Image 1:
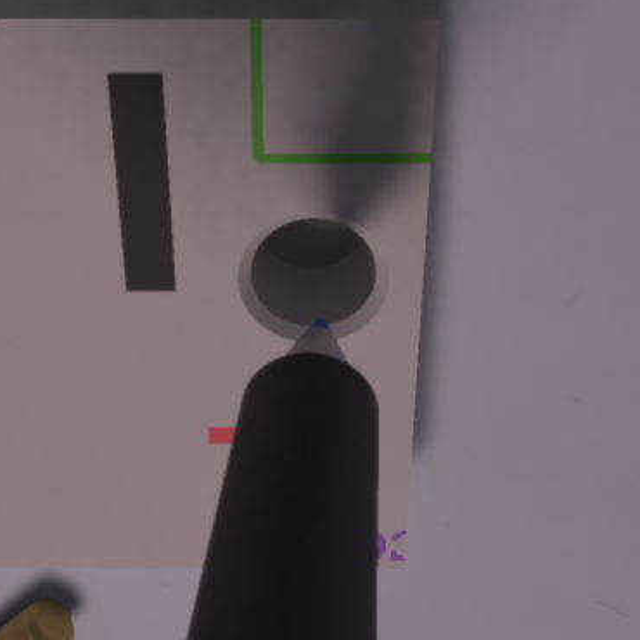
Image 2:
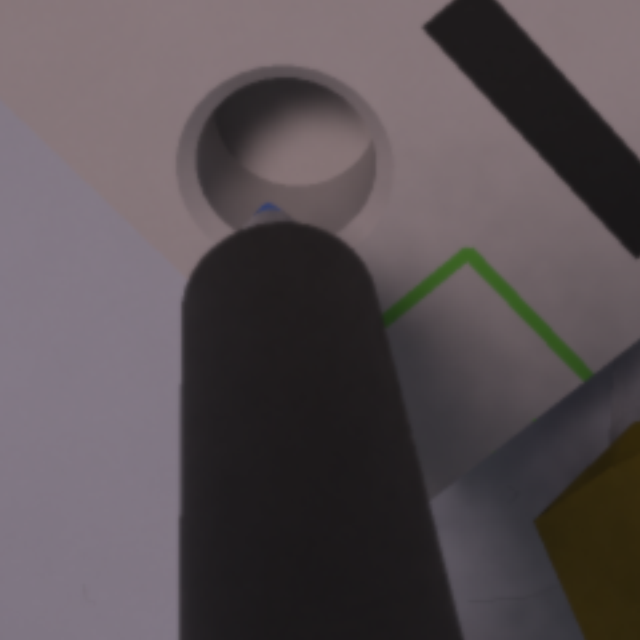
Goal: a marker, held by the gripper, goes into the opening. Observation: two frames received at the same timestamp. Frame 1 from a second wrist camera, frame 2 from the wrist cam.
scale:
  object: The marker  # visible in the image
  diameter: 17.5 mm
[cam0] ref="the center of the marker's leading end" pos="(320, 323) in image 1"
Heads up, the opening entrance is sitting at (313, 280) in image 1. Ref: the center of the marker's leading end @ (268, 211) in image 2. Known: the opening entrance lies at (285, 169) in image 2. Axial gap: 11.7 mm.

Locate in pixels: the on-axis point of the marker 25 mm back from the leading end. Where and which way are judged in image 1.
(309, 418)
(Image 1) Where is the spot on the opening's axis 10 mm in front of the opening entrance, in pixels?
(314, 314)
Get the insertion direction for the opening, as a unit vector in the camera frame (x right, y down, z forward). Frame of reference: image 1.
[0.01, -0.47, 0.88]
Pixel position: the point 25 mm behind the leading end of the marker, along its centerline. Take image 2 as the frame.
(281, 318)
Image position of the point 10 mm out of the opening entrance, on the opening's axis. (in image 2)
(279, 203)
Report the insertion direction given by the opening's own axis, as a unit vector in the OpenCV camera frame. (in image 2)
[-0.01, -0.36, 0.93]
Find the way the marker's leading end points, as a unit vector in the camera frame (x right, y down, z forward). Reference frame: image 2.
[-0.13, -0.37, 0.92]
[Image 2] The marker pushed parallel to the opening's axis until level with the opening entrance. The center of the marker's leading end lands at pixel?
(276, 171)
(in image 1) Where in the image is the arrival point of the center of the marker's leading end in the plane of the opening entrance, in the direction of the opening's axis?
(318, 283)
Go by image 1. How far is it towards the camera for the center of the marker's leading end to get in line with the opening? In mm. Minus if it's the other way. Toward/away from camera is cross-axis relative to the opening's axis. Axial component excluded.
0.6
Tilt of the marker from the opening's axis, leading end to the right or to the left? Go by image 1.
right
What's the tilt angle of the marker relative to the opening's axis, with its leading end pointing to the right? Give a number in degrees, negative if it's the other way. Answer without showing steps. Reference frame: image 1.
4
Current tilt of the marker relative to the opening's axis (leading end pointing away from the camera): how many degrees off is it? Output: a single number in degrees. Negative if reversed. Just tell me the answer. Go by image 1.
5
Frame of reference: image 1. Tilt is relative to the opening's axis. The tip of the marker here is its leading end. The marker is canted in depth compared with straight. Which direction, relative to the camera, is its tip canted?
Away from the camera
